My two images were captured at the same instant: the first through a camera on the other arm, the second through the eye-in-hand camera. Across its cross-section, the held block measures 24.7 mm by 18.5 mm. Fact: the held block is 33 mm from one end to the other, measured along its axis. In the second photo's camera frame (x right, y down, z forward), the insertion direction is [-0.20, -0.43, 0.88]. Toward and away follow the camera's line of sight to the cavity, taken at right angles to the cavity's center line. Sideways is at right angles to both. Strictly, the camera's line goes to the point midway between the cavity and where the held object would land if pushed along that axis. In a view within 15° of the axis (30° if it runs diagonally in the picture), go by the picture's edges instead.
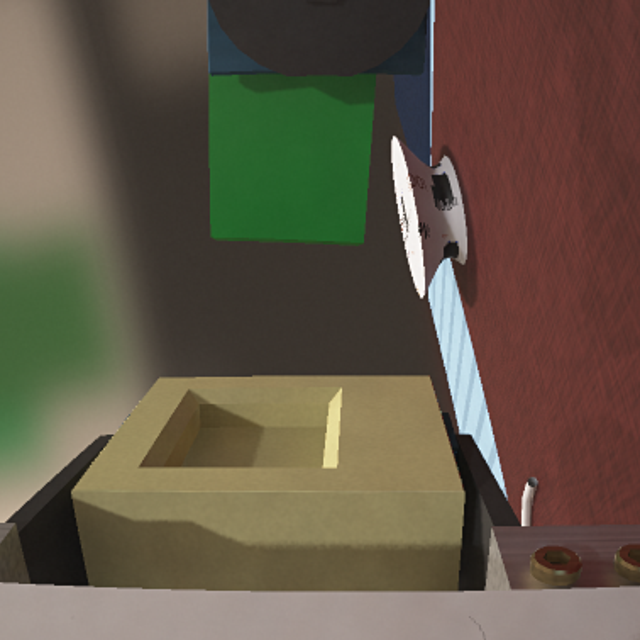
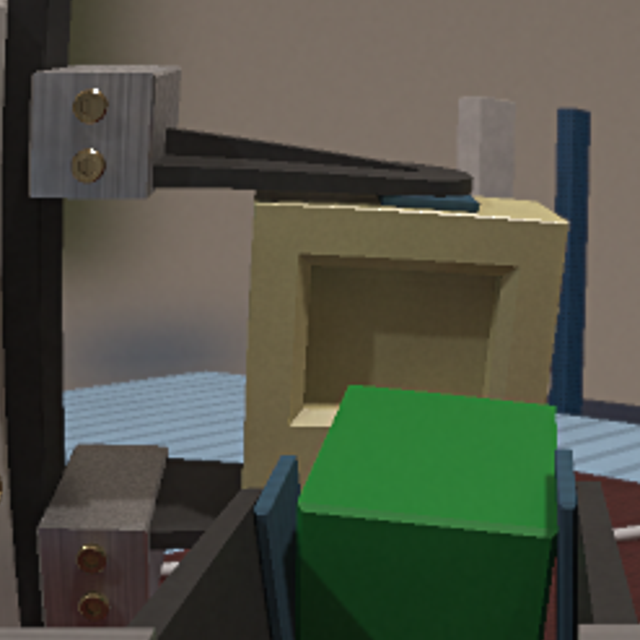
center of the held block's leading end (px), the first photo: (293, 212)
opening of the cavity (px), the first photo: (251, 422)
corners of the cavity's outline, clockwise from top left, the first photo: (198, 392), (329, 391), (321, 461), (156, 461)
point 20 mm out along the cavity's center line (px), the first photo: (245, 284)
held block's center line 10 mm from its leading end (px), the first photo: (296, 141)
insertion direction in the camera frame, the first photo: [0.00, 0.91, 0.42]
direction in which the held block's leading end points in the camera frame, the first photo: [-0.06, 0.79, 0.61]
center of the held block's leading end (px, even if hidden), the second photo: (446, 463)
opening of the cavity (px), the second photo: (403, 345)
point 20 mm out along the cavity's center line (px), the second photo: (421, 387)
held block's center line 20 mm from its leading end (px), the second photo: (431, 539)
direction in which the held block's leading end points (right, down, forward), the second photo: [0.04, -0.47, 0.88]
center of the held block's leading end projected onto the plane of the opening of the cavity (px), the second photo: (415, 390)
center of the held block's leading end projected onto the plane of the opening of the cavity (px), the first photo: (298, 416)

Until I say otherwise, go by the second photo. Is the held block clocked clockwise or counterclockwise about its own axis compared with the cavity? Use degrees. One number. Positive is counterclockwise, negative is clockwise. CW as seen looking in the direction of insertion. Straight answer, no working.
0.8

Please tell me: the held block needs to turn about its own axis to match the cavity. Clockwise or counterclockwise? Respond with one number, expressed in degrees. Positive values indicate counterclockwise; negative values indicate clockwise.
-0.8

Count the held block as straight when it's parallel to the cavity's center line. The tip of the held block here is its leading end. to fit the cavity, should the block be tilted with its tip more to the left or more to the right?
left

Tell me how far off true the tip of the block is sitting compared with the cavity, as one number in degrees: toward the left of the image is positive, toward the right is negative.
-13.3°

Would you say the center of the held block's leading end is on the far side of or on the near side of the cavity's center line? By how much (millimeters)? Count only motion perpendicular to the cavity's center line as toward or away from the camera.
7.0 mm to the far side

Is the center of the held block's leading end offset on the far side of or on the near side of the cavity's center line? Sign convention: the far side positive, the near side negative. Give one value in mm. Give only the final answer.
7.0

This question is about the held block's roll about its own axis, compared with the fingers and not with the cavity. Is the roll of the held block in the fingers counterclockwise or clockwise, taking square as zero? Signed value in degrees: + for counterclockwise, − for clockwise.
-7.5
